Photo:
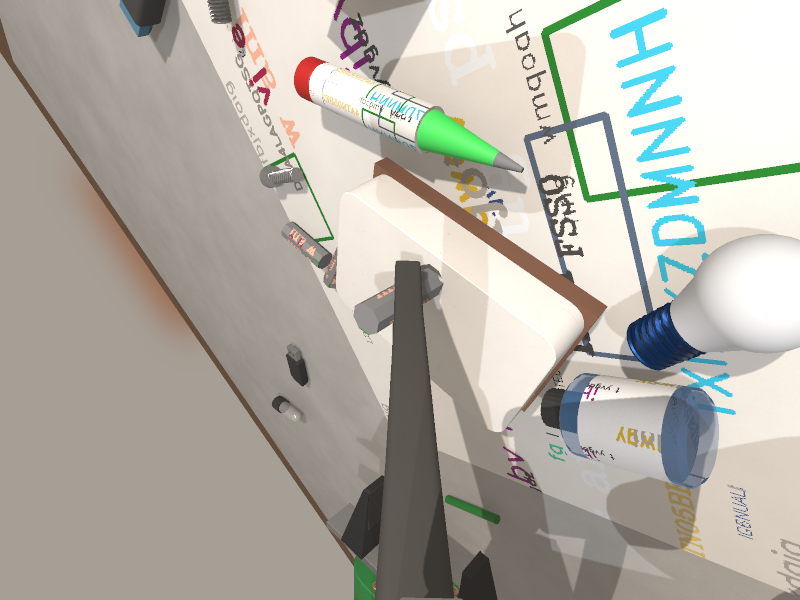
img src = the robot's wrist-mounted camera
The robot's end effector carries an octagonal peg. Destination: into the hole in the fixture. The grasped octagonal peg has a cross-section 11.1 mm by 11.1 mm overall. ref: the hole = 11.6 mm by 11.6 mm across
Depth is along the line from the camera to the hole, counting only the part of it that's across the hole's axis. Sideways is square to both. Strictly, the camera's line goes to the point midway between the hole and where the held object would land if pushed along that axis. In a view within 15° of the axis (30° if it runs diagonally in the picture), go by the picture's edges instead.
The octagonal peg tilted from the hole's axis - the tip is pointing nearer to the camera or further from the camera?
Further
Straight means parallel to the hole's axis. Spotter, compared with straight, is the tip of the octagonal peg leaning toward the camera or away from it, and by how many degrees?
Away from the camera, 9°
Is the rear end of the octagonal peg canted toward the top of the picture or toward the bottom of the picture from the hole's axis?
Up
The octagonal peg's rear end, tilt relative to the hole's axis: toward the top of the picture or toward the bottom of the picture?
Up
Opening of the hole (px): [431, 277]
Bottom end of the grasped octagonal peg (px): [429, 282]
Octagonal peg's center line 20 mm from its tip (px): [395, 302]
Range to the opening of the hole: 17.7 cm
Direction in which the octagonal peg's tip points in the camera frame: [0.65, -0.37, 0.66]
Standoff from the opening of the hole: 1.2 mm
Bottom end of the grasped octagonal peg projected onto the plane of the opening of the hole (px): [431, 281]
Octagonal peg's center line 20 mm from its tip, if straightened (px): [393, 308]
